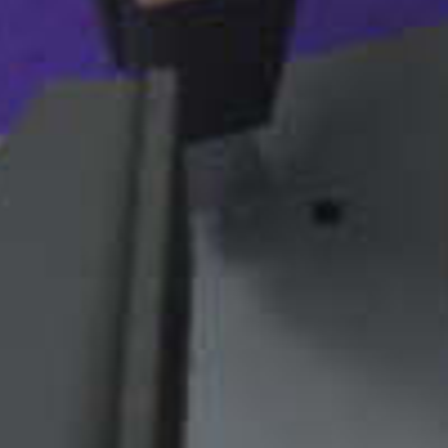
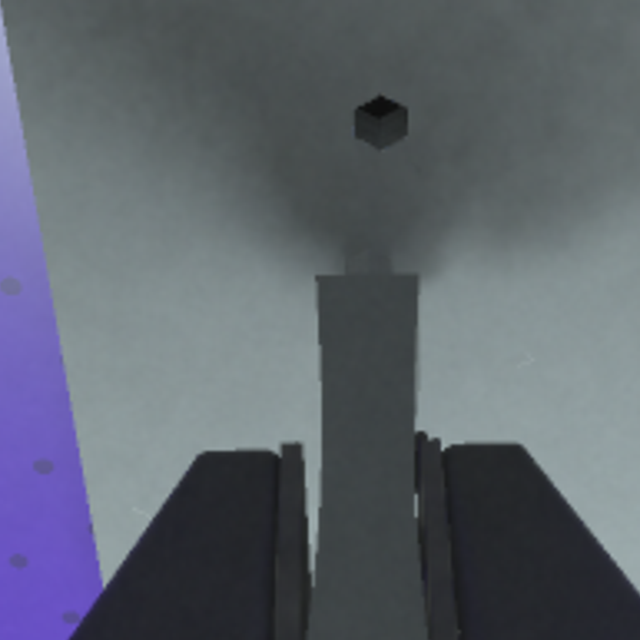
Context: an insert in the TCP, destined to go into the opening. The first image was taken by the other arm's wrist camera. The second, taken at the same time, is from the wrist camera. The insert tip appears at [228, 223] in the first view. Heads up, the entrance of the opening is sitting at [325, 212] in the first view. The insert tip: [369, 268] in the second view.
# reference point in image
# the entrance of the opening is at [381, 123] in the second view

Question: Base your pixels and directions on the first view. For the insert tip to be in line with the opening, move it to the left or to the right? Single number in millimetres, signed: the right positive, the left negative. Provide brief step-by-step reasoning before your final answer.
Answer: Tip at [228, 223], opening at [325, 212]
Gap along the axis ≈ 1.3 mm
Pushed straight in, it lands at [228, 231]
Its miss has a component of 97.8 px to the left
Scale that way ≈ 9.36 px/mm
Offset = 97.8 / 9.36 = 10.4 mm
So: 10.4
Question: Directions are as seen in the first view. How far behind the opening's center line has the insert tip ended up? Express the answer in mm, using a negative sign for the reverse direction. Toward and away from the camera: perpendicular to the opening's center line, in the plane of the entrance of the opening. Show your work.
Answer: The first view: tip at [228, 223], opening at [325, 212]
The second view: tip at [369, 268], opening at [381, 123]
Let g be the gap along the axis, d the offset away from the first view's camera, and s the offset to the right in the first view
s ≈ -10.5 mm
In the first view it looks -0.9 mm out along the axis: 0.66 g + 0.75 d + 0.03 s = -0.9
In the second view it looks -1.4 mm across the axis (right is positive): -0.95 d + 0.31 s = -1.4
Solving: g = 1.3 mm, d = -2.0 mm
So: -2.0
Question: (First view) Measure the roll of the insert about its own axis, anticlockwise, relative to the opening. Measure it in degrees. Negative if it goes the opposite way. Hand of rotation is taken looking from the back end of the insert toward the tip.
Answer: 0
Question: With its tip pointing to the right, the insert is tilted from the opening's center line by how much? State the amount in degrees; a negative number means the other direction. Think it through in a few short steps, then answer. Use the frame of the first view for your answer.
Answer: Tip at [228, 223]
10 mm back along its center line: [215, 158]
If it were straight, that would be at [223, 158]
The difference has a component of 7.7 px to the left
At about 9.76 px/mm, that's 7.7 / 9.76 = 0.8 mm
Its back end leans asin(0.8 / 10) = 5° that way, so its tip points to the right
So: 5
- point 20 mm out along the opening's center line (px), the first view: [321, 79]
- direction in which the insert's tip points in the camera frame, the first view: [0.10, 0.75, 0.66]
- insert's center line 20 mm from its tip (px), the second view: [368, 481]
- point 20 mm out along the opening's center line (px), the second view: [391, 303]
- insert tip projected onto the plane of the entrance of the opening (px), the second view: [368, 258]
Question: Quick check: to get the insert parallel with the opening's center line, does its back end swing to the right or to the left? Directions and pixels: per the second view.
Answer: right
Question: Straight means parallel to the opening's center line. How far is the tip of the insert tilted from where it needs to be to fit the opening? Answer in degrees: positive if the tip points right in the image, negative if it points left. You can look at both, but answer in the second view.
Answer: +2°
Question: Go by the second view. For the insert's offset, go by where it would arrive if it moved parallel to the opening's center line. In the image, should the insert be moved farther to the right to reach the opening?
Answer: Yes
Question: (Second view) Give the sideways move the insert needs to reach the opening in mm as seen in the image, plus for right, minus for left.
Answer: +1.3 mm
